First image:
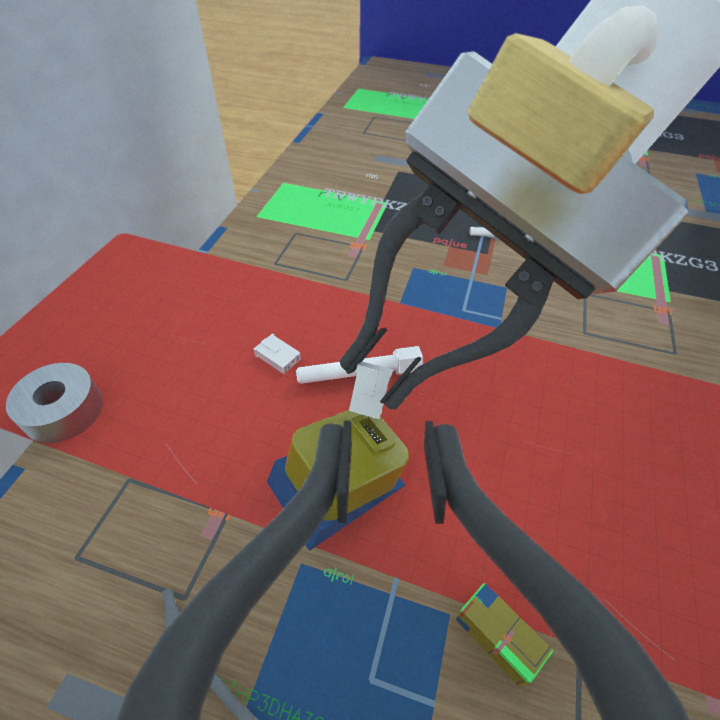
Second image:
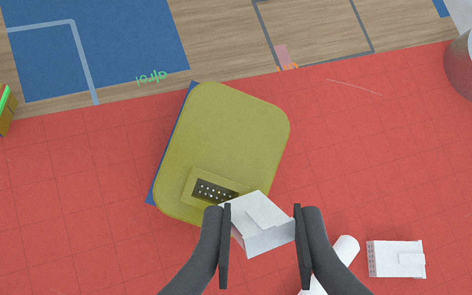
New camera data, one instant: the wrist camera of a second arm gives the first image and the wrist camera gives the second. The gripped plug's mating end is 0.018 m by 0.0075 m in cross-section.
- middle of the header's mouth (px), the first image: x=373, y=430
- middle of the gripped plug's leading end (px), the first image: x=365, y=412
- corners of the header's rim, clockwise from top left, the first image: x=358, y=421, x=368, y=417, x=387, y=439, x=377, y=444
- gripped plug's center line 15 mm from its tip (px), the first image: x=370, y=389
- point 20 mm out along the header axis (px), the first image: x=382, y=406
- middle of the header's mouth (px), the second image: x=215, y=194
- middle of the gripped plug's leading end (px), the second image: x=239, y=204
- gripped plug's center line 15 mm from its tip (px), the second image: x=255, y=221
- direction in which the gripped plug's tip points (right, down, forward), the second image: [-0.38, -0.29, 0.88]
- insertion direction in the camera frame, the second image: [-0.16, 0.00, 0.99]
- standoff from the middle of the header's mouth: 4.4 mm
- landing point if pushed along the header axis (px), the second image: x=238, y=203
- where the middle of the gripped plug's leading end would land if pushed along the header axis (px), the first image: x=363, y=417

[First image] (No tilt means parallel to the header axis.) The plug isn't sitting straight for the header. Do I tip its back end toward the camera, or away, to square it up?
Toward

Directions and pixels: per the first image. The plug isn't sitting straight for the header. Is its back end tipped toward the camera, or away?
Away

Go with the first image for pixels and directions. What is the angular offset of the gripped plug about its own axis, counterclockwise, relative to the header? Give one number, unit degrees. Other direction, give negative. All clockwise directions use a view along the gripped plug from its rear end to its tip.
37

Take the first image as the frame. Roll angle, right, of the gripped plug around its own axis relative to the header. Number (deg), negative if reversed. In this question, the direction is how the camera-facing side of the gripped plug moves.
37

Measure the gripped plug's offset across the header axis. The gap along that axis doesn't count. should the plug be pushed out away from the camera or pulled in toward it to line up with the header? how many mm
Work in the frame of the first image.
pulled in toward the camera, 6.2 mm

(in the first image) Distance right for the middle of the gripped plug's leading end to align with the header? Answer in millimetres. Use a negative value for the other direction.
8.0

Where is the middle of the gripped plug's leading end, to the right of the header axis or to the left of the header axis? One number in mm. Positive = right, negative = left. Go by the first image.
-8.0

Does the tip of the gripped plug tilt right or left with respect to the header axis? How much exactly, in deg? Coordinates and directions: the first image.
8° right

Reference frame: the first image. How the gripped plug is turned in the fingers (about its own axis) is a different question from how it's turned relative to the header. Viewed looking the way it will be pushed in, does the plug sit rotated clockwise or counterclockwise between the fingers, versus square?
counterclockwise

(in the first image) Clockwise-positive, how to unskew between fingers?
+11°

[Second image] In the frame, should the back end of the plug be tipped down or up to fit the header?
up

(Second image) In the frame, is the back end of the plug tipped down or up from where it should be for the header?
down
